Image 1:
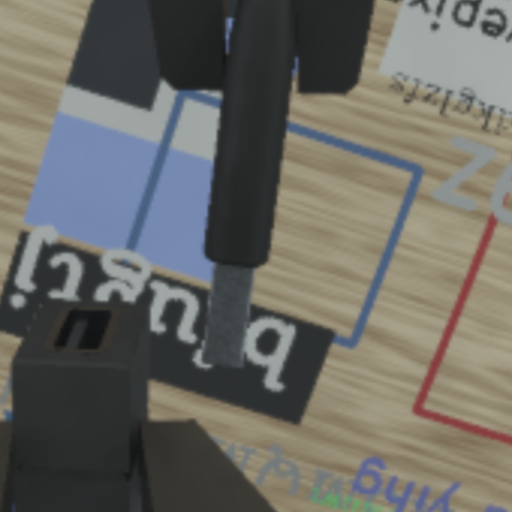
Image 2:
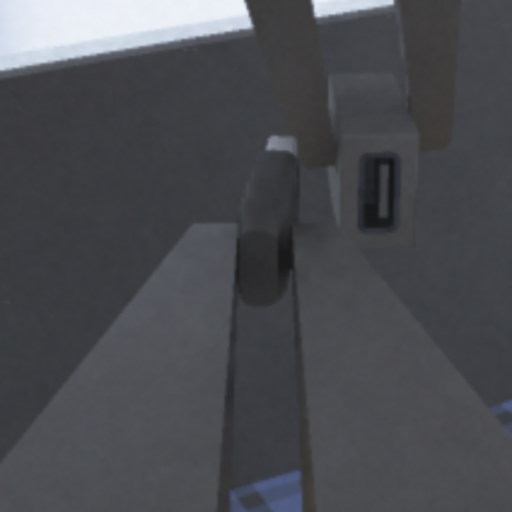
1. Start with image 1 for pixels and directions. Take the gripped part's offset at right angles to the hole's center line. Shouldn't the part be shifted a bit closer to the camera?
No
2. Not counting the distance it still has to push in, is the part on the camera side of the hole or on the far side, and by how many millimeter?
On the camera side, 6.1 mm.
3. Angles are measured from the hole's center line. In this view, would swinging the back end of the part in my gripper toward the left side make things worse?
No
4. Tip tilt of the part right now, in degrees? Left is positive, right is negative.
+5.6°
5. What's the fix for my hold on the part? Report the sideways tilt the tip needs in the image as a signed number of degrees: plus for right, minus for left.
5.6°
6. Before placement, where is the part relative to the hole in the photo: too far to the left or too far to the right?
It's too far to the right.
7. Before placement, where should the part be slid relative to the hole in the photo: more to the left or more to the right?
It should be slid more to the left.
